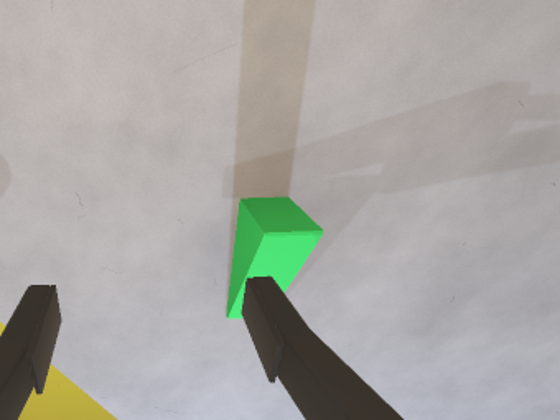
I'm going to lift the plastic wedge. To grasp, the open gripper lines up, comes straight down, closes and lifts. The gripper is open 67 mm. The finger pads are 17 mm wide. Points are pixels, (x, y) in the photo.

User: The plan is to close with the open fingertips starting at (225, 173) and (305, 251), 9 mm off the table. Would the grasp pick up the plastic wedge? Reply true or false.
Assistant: false
